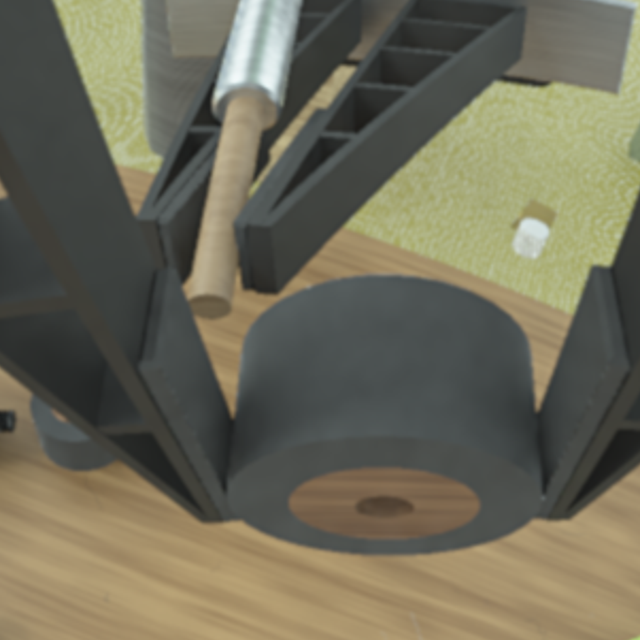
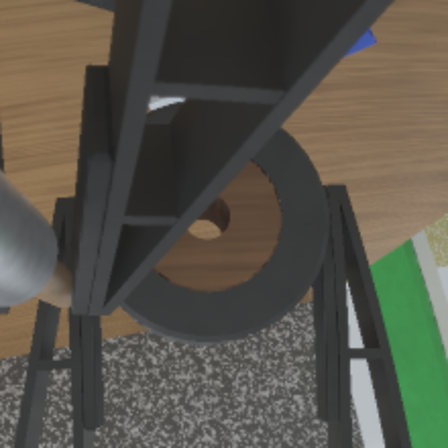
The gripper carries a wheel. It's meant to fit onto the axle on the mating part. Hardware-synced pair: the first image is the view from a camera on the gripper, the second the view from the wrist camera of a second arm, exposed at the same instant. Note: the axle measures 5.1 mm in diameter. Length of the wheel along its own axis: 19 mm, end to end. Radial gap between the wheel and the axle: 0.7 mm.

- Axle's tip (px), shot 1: (209, 307)
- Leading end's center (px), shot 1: (386, 359)
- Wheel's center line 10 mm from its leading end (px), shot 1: (385, 433)
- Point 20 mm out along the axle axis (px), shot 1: (186, 468)
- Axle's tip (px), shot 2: (63, 289)
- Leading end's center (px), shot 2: (206, 215)
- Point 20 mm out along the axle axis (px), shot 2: (82, 300)
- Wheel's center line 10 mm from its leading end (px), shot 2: (204, 229)
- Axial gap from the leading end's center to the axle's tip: 1.5 mm
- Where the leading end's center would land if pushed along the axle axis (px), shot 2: (206, 213)
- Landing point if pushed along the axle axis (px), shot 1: (386, 349)

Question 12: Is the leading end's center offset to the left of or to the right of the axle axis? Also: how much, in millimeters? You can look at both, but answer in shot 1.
21.1 mm right

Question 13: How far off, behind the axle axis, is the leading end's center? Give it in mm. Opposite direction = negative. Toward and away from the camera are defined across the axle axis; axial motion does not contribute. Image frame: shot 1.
6.3

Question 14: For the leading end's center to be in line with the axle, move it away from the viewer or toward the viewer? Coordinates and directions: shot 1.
Toward

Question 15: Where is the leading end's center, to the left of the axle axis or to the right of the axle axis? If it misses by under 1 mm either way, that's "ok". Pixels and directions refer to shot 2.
Right

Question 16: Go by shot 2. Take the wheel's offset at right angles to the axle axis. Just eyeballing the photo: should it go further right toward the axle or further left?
It should go further left.
